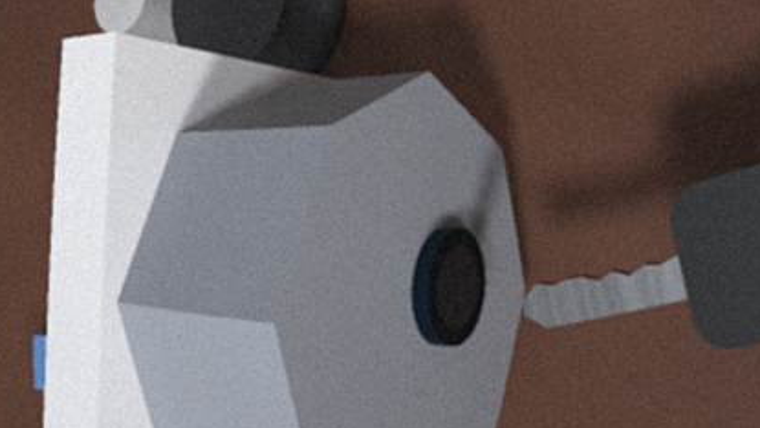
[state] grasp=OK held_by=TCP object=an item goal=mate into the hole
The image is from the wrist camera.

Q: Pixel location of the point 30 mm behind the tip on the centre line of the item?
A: [714, 265]
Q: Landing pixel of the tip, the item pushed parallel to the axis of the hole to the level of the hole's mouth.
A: [465, 304]
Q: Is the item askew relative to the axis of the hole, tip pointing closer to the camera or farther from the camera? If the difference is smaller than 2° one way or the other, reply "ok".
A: ok
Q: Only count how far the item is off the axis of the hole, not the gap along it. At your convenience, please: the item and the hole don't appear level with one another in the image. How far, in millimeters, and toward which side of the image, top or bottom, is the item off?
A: Toward the bottom, 2.7 mm
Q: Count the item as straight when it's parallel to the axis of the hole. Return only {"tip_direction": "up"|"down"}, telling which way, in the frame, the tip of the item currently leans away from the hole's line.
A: {"tip_direction": "down"}
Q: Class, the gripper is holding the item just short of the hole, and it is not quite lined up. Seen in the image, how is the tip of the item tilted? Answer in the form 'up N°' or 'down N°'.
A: down 12°
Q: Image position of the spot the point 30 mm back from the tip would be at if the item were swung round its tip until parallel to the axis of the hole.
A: [716, 309]
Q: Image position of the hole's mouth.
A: [458, 287]
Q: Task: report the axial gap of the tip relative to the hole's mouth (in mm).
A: 10.4 mm
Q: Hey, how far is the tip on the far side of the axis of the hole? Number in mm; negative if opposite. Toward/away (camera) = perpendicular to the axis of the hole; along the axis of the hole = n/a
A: 2.8
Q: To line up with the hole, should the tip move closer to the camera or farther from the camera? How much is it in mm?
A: closer, 2.8 mm
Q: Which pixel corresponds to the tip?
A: [525, 307]
